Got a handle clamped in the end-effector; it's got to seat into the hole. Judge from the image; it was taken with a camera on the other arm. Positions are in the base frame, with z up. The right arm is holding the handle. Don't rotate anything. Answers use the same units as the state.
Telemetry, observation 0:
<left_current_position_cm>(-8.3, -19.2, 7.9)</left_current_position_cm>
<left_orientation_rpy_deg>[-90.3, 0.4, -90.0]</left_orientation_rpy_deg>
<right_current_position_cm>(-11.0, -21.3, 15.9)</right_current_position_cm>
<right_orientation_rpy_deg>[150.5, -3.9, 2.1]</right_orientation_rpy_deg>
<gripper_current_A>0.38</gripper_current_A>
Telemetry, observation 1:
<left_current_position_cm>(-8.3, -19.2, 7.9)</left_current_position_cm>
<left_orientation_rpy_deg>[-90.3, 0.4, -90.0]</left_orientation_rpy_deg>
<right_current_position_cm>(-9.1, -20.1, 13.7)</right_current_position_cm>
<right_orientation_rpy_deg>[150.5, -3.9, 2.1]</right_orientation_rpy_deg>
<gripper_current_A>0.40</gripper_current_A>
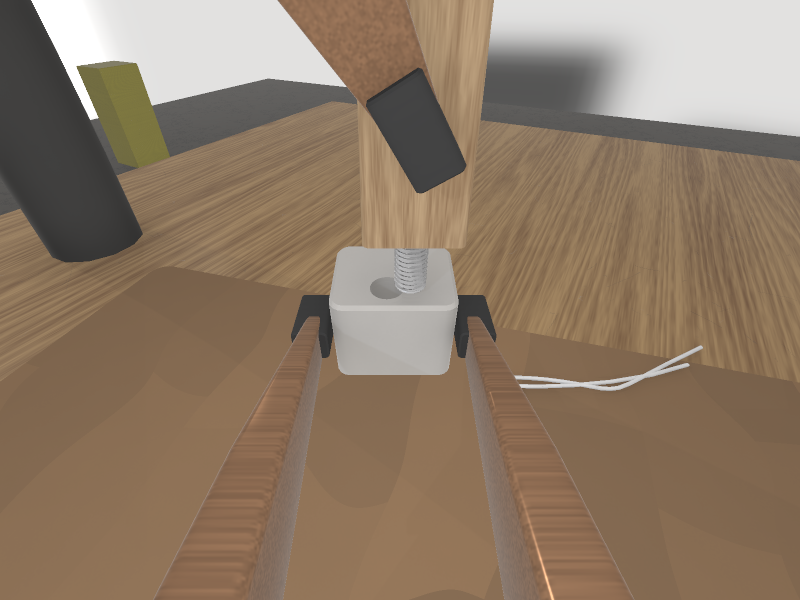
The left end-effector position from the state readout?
(-8.3, -19.2, 7.9)
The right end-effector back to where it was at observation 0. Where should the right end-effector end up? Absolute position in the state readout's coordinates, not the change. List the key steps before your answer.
Now at (-9.1, -20.1, 13.7)
Move by (-1.9, -1.2, 2.2)
x: -9.1 - 1.9 = -11.0
y: -20.1 - 1.2 = -21.3
z: 13.7 + 2.2 = 15.9
Answer: (-11.0, -21.3, 15.9)
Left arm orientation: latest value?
[-90.3, 0.4, -90.0]
